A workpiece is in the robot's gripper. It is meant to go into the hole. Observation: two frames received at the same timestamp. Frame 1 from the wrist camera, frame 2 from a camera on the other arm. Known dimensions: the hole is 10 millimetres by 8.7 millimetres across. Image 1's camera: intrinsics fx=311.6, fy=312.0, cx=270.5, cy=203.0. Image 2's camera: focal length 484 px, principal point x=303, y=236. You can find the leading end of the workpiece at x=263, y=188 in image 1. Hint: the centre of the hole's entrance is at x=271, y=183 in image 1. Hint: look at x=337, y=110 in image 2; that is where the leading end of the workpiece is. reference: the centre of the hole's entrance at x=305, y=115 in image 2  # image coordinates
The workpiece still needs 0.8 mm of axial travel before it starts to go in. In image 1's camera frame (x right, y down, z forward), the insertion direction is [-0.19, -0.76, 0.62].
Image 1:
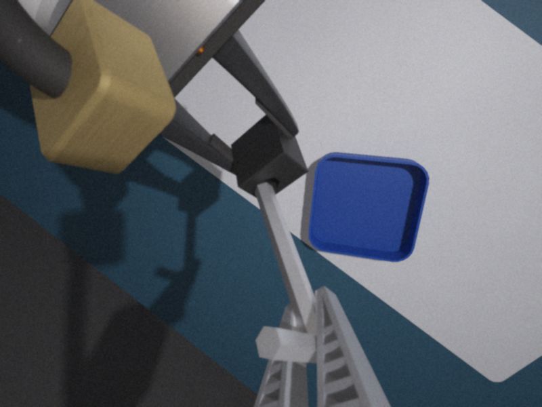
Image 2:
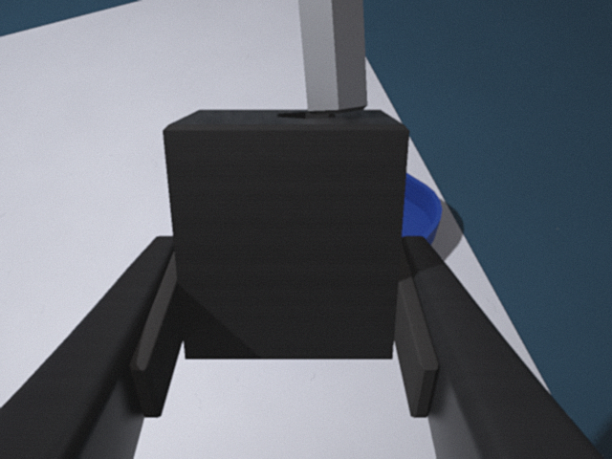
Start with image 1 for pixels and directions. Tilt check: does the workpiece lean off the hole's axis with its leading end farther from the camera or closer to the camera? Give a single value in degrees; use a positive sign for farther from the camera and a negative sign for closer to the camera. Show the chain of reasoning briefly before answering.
If it were straight, the workpiece would be seen about 49° from end-on
It's seen about 46° from end-on
Its back end leans 49 - 46 = 3° closer to the camera, so its leading end points farther from the camera
Answer: +3
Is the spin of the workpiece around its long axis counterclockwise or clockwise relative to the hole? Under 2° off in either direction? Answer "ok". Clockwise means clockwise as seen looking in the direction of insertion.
ok
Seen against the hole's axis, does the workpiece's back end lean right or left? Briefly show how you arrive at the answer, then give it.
Leading end at x=263, y=188
50 mm back along its center line: x=291, y=268
If it were straight, that would be at x=283, y=273
The difference has a component of 9.6 px right
At about 2.34 px/mm, that's 9.6 / 2.34 = 4.1 mm
Its back end leans asin(4.1 / 50) = 5° that way, so its leading end points left
Answer: Right
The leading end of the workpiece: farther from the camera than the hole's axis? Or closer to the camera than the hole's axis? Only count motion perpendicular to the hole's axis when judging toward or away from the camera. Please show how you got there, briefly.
Image 1: leading end at x=263, y=188, hole at x=271, y=183
Image 2: leading end at x=337, y=110, hole at x=305, y=115
Let g be the gap along the axis, d the offset away from image 1's camera, and s the offset to the right in image 1
s ≈ -4.7 mm
In image 1 it looks 1.3 mm out along the axis: 0.75 g + 0.67 d + 0.01 s = 1.3
In image 2 it looks 0.6 mm out along the axis: 0.99 g + 0.09 d + 0.05 s = 0.6
Solving: g = 0.7 mm, d = 1.2 mm
Answer: Farther
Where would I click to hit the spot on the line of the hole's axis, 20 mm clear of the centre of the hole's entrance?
x=278, y=213
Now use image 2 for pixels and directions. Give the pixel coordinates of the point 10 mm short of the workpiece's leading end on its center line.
x=332, y=37
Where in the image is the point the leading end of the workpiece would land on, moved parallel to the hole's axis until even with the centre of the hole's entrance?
x=336, y=116
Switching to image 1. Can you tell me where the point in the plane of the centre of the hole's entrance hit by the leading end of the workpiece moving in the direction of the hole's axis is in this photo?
x=262, y=187
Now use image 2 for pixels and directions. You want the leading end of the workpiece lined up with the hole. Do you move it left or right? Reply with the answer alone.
Left
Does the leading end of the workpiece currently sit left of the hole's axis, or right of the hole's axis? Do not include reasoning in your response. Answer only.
Right
